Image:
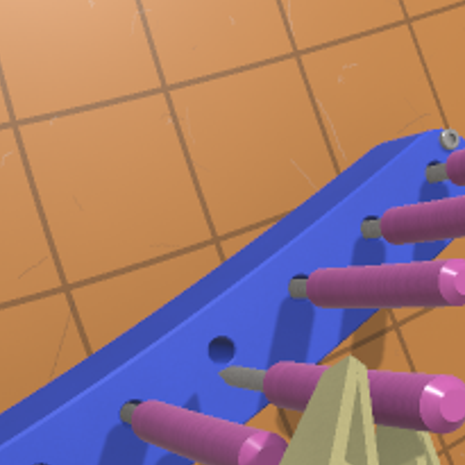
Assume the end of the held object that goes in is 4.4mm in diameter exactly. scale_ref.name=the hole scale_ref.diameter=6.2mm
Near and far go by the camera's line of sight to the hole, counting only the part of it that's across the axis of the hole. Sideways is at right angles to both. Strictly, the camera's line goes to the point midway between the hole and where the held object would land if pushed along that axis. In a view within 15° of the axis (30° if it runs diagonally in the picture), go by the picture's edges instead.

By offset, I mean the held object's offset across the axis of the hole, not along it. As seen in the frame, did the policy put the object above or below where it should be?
Below

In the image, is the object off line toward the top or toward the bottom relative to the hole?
Toward the bottom

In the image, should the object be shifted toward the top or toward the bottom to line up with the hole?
Toward the top

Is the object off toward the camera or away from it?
toward

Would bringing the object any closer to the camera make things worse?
Yes

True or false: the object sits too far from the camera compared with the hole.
False
